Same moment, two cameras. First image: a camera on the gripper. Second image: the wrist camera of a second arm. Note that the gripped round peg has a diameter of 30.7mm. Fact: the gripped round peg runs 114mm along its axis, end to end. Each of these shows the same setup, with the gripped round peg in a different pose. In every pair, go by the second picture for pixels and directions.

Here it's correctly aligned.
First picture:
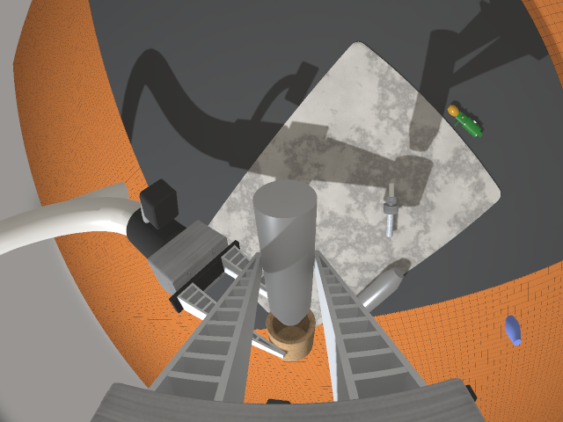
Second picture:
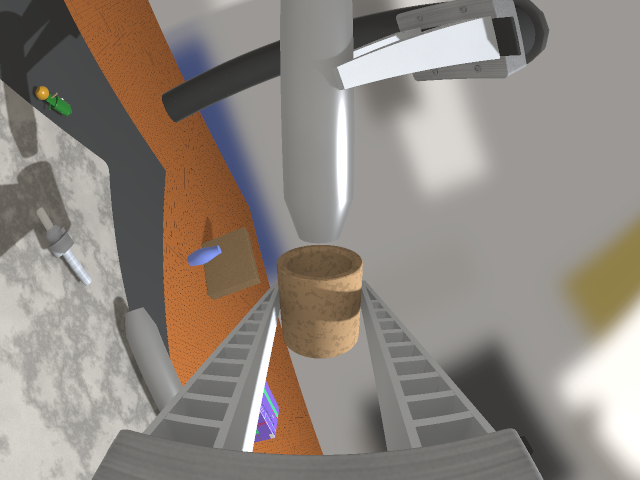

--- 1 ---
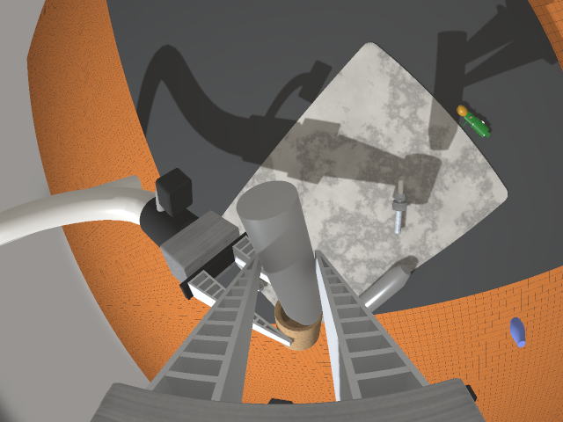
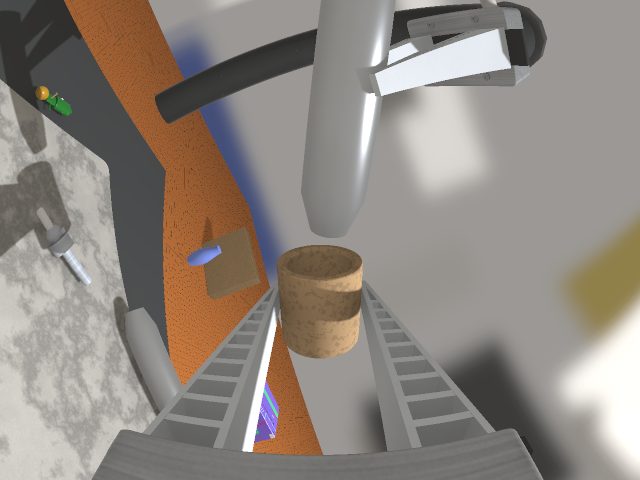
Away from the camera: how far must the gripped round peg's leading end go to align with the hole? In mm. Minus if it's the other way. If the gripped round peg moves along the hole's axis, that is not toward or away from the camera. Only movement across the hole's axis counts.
-12.3
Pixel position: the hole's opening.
(319, 260)

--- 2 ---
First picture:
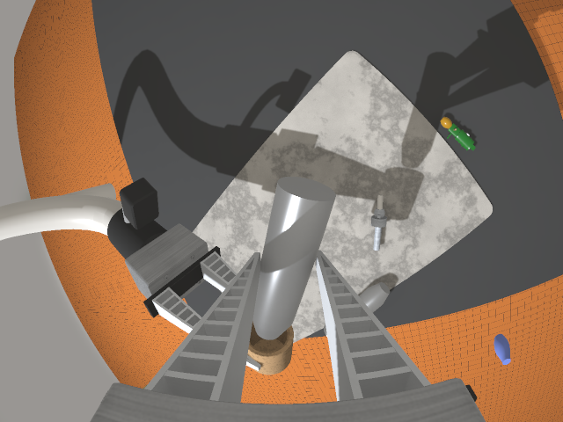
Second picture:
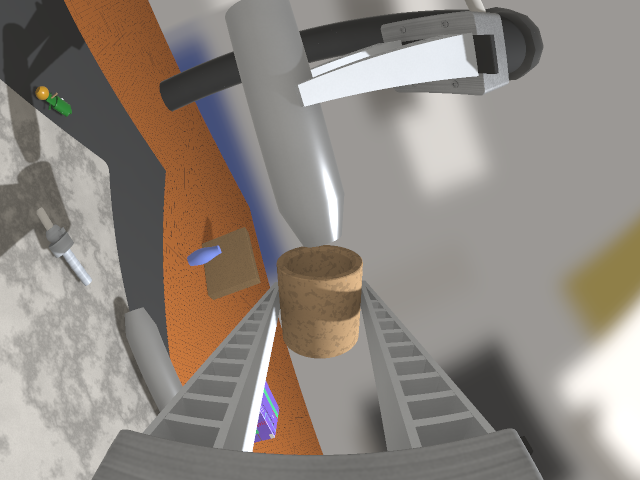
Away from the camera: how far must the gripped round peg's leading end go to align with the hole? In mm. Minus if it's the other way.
-1.9
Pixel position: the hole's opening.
(319, 260)

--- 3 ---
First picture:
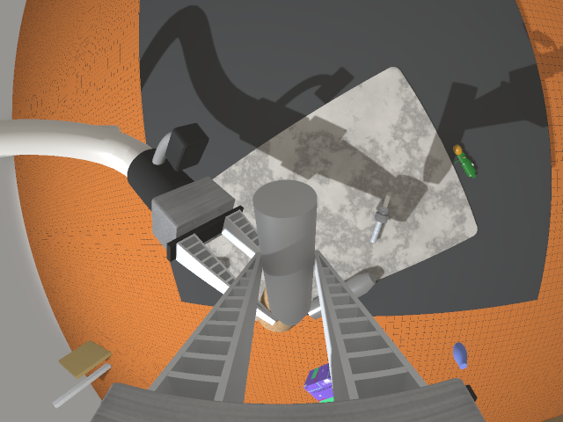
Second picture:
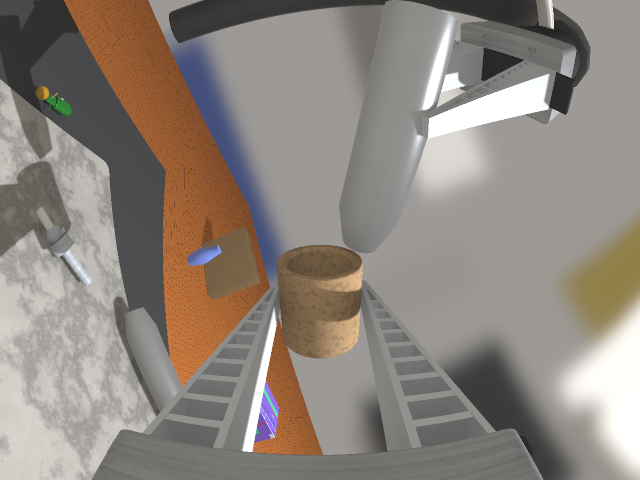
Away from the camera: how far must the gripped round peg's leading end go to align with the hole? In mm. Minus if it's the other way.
-16.8
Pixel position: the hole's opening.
(319, 260)

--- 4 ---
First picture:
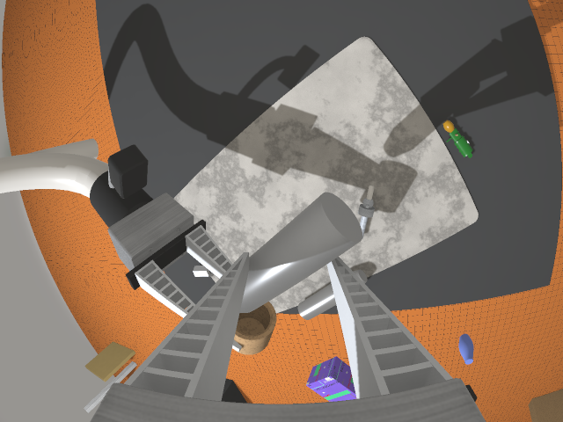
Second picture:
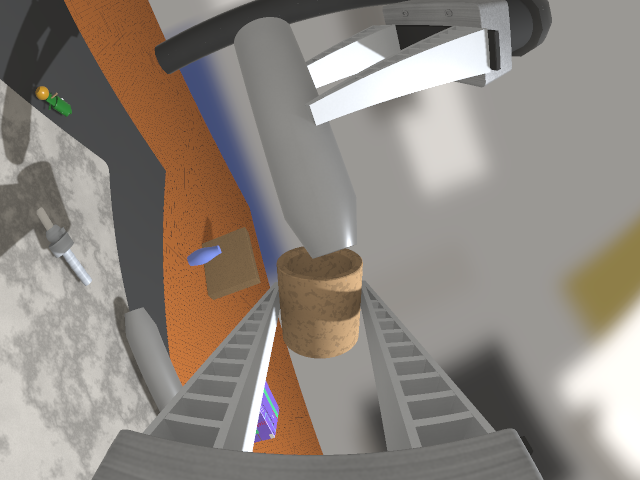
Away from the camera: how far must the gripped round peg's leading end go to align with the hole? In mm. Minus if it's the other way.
17.6
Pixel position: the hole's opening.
(319, 260)
